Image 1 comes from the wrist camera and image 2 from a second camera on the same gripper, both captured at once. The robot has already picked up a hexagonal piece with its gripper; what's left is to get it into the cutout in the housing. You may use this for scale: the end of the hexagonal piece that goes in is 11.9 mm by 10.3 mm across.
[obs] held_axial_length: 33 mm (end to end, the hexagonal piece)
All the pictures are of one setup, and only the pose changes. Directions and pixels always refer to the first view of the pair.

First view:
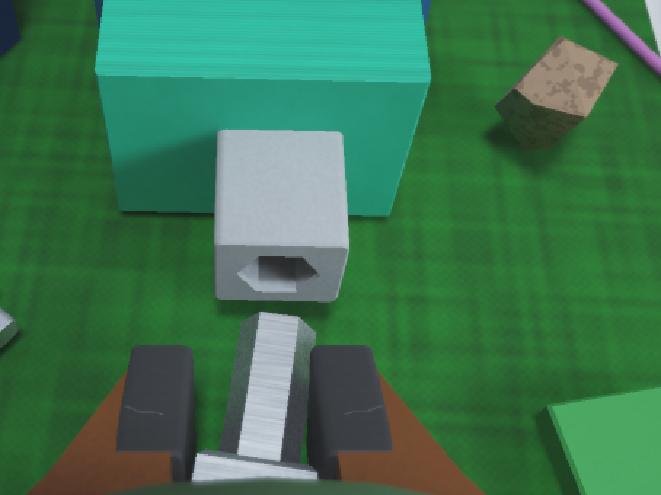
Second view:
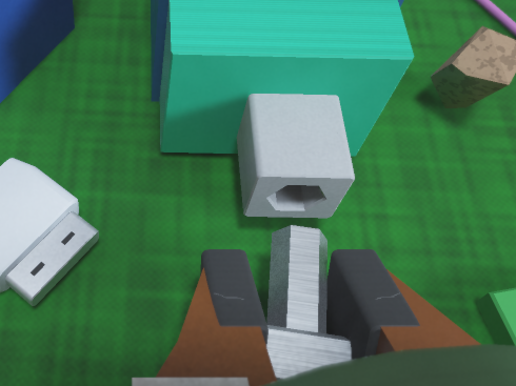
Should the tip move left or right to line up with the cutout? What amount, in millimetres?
0 mm

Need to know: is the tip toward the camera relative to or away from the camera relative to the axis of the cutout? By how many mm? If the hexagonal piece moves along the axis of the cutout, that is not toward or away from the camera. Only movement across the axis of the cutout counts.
away, 2 mm

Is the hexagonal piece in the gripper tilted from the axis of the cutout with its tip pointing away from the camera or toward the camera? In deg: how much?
toward, 3 deg
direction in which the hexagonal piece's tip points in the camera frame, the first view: [0.16, -0.87, 0.47]

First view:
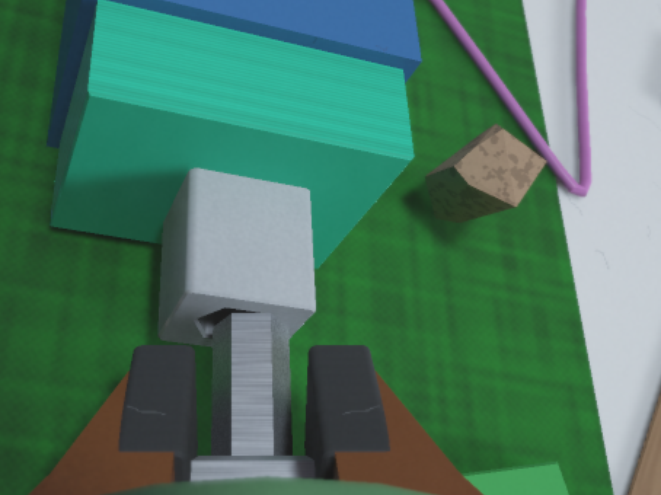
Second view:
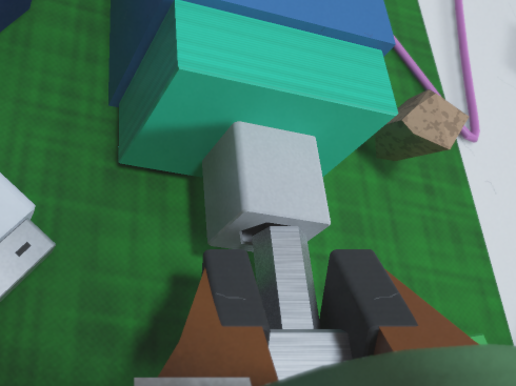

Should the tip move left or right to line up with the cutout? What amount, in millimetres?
left, 3 mm

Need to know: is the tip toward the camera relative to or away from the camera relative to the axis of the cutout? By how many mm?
0 mm

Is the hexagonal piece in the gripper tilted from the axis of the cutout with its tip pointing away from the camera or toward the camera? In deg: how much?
0 deg
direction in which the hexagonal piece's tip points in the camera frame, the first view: [0.00, -0.86, 0.51]
